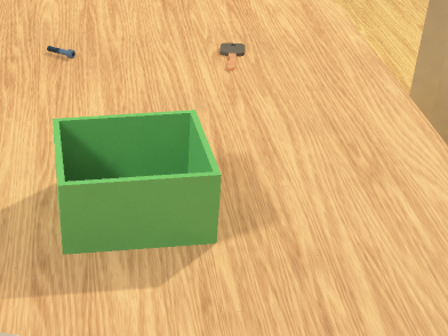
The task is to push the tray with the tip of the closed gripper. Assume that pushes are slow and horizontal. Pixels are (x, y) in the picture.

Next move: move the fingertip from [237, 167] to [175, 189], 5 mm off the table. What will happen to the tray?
It slides along with almost no turn.

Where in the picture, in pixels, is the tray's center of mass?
[131, 186]

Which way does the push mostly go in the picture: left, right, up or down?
left
